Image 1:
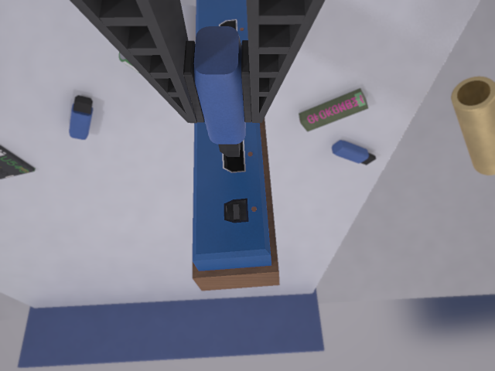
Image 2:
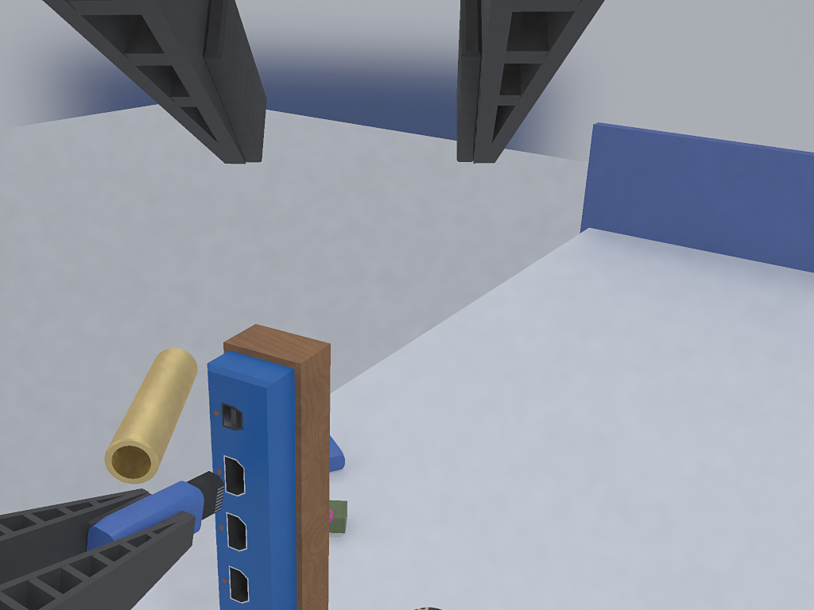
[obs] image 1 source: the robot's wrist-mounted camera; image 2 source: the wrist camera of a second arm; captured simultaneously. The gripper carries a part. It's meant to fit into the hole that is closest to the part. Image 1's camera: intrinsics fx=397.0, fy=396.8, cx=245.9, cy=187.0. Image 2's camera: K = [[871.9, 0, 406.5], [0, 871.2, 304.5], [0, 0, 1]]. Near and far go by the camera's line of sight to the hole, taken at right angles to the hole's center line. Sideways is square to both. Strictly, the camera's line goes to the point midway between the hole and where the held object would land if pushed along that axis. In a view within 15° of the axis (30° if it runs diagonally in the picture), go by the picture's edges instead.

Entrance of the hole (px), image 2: [234, 477]
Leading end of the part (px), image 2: [215, 492]
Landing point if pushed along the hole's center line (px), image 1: [233, 155]
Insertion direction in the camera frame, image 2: [0.45, -0.32, 0.83]
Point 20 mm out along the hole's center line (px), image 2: [199, 504]
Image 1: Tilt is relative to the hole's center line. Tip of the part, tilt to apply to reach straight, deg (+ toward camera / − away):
9°
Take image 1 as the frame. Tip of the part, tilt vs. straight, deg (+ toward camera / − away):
-9°
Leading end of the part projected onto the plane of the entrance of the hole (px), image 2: [234, 477]
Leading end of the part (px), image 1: [230, 139]
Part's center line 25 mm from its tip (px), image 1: [225, 105]
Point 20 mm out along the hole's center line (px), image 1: [227, 126]
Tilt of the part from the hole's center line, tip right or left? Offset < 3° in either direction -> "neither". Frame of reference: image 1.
neither
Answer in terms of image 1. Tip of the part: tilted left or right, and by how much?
Left by 2°
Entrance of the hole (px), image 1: [233, 155]
